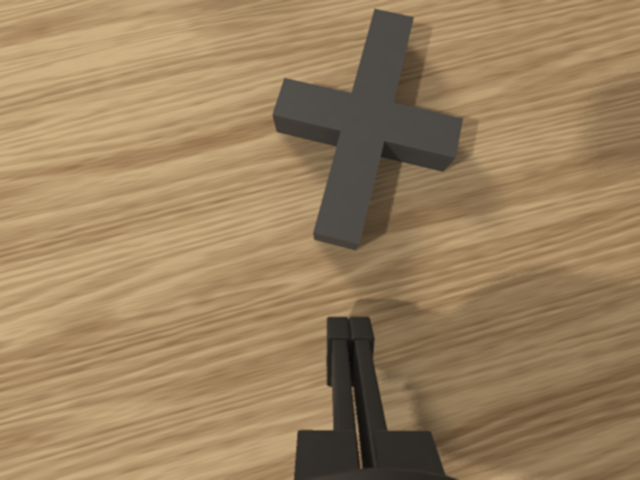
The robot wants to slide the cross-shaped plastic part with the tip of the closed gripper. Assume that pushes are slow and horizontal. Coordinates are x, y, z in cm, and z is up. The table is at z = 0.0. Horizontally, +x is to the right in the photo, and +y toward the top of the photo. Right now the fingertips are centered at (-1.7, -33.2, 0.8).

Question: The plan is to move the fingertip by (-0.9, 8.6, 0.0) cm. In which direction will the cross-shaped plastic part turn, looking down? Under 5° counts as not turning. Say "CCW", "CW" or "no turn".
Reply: CW

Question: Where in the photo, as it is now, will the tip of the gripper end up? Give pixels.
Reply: (326, 164)
